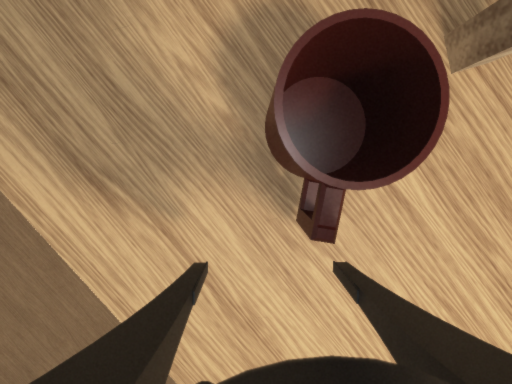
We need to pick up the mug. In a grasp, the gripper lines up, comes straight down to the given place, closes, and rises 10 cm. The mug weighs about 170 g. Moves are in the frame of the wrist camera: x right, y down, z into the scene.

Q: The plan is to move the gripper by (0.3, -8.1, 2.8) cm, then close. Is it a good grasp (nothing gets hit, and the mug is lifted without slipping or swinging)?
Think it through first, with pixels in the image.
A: Open fingertips: (220, 128) and (324, 128)
Their height above the table: 1.4 cm
Way in: clear.
The fingers overlap it by 6.3 cm from their tips.
Width at the pads: 0.3 cm
Once gripped, the pads press on it head-on.
Weight: about 170 g
Center of mass: (328, 130), 3.3 cm horizontally from the middle of where it's gripped
The pads can hold that.
Answer: Yes

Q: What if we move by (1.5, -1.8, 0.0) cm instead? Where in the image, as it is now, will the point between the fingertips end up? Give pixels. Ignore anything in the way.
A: (297, 232)

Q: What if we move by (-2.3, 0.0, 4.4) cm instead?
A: (234, 249)

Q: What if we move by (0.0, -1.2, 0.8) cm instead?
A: (270, 241)

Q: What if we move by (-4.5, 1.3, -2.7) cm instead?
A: (171, 312)

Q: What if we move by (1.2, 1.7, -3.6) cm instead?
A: (304, 334)

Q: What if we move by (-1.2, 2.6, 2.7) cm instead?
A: (249, 295)

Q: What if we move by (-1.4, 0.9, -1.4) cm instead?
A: (243, 294)
